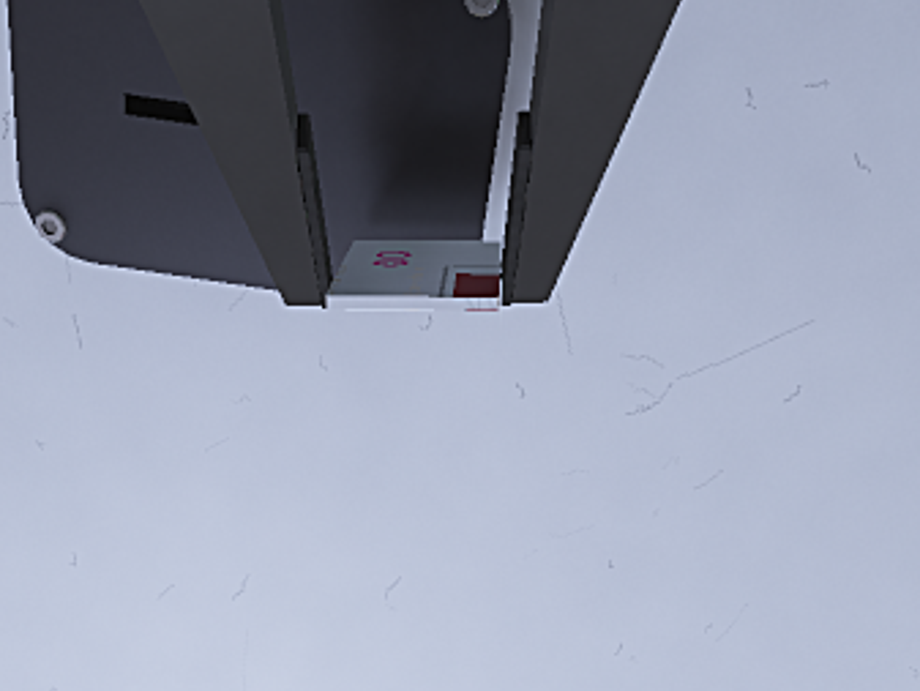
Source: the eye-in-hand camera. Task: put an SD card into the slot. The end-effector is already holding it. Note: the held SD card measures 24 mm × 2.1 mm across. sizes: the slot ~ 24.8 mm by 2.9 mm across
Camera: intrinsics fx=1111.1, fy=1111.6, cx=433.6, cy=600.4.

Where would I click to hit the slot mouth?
(201, 115)
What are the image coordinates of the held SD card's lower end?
(427, 246)
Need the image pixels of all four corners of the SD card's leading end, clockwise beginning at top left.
(354, 239), (501, 240), (501, 254), (355, 252)
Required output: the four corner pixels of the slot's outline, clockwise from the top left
(124, 94), (278, 117), (277, 136), (125, 113)
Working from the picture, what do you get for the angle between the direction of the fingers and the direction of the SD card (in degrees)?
48
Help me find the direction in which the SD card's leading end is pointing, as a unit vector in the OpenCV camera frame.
[0.06, -0.51, 0.85]
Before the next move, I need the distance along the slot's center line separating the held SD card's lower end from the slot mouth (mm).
6.4
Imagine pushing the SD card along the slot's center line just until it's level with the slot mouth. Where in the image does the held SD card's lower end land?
(430, 237)
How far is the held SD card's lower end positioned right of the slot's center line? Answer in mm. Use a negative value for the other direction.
37.0
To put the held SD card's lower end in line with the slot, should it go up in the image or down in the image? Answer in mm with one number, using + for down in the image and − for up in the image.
-18.7
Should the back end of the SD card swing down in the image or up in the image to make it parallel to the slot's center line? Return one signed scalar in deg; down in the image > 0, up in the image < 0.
0
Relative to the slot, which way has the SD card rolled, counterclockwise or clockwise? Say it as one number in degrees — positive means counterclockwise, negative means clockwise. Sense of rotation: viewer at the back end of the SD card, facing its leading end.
8
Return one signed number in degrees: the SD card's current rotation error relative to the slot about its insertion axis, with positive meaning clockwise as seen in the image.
-8
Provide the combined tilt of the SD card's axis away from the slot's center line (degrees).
0
